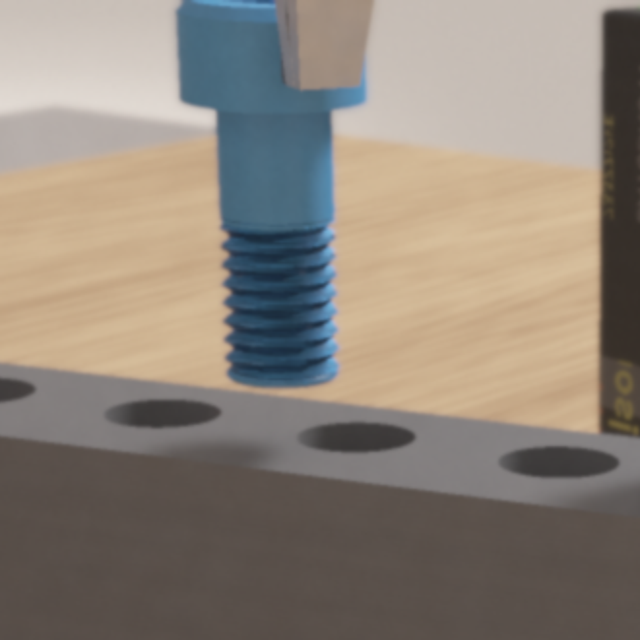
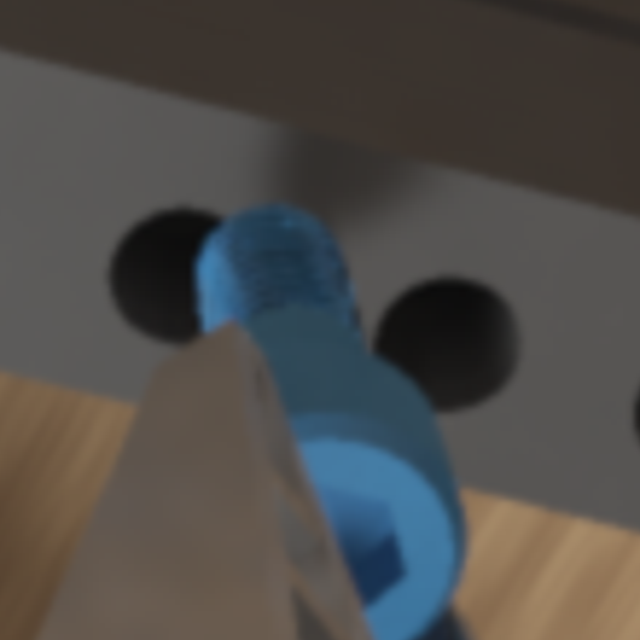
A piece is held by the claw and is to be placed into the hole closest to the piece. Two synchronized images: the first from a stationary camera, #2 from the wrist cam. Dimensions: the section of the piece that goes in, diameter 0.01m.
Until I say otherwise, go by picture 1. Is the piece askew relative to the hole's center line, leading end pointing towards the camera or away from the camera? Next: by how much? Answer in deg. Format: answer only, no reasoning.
0°
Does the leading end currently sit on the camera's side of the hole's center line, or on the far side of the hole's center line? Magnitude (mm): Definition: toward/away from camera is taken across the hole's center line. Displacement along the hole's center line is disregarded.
camera's side, 2.5 mm
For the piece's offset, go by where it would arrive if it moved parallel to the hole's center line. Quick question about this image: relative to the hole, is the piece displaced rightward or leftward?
It's displaced leftward.
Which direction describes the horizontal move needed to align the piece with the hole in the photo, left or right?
Right
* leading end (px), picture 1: [282, 376]
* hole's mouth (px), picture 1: [356, 437]
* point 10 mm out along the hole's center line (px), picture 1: [353, 325]
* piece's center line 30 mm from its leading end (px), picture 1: [271, 19]
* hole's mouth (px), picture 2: [183, 277]
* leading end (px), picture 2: [271, 269]
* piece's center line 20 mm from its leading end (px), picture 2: [302, 433]
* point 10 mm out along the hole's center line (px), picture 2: [191, 350]
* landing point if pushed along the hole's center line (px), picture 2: [263, 227]
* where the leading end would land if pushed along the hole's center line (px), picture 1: [284, 445]
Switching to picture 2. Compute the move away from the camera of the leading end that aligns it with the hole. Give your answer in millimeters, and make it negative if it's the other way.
2.9
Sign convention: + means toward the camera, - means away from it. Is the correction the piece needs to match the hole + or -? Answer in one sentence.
The correction is -.
